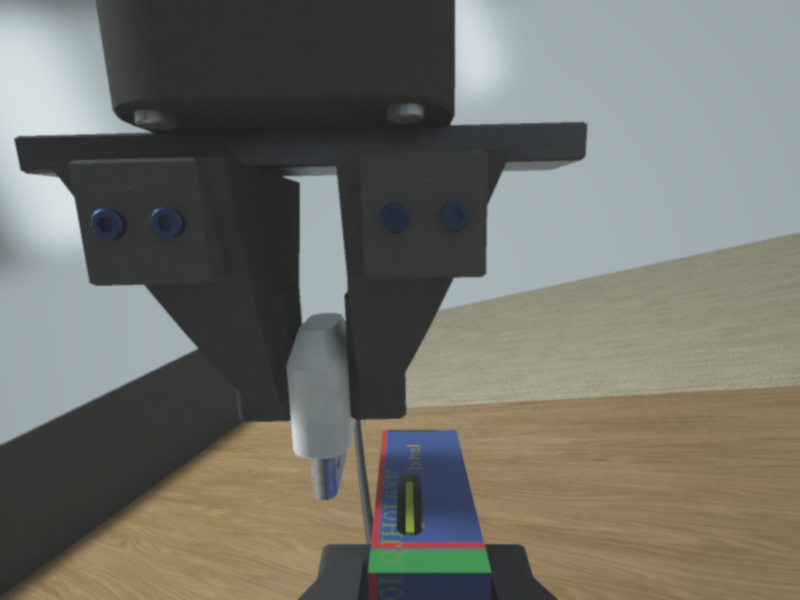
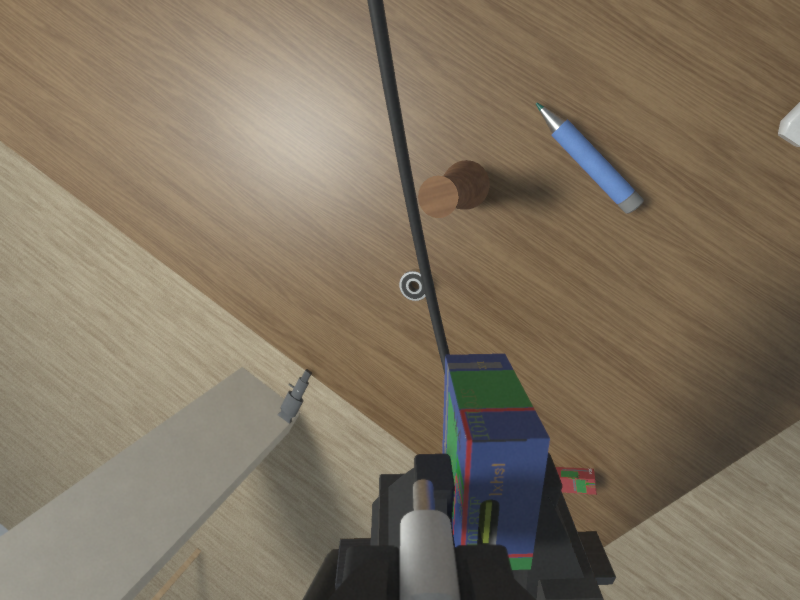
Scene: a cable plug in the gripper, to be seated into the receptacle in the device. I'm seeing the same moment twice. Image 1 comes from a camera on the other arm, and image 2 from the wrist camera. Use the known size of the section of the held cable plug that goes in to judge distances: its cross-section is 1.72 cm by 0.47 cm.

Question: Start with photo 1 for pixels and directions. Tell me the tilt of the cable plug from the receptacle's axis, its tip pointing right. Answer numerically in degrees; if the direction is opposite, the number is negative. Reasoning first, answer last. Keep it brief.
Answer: Tip at (331, 473)
30 mm back along its center line: (322, 336)
If it were straight, that would be at (326, 336)
The difference has a component of 3.6 px left
At about 5.16 px/mm, that's 3.6 / 5.16 = 0.7 mm
Its tail end leans asin(0.7 / 30) = 1° that way, so its tip points right
Answer: 1
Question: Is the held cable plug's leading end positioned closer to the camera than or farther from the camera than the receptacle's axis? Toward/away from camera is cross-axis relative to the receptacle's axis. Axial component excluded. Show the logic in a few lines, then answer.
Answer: Photo 1: tip at (331, 473), receptacle at (409, 501)
Photo 2: tip at (422, 506), receptacle at (488, 526)
Let g be the gap along the axis, d the offset away from photo 1's camera, and s the offset to the right in photo 1
s ≈ -15.5 mm
In photo 1 it looks 5.1 mm out along the axis: 0.79 g + 0.61 d + 0.07 s = 5.1
In photo 2 it looks -6.7 mm out along the axis: 0.78 g - 0.62 d + 0.09 s = -6.7
Solving: g = 0.6 mm, d = 9.3 mm
Answer: farther
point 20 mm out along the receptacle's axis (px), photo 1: (409, 404)
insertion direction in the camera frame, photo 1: [0.00, 0.98, 0.20]
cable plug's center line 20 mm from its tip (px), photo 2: (427, 592)
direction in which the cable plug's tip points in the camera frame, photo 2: [0.00, -0.36, 0.93]
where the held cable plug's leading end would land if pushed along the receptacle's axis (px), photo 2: (422, 504)
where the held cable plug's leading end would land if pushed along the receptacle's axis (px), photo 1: (331, 475)
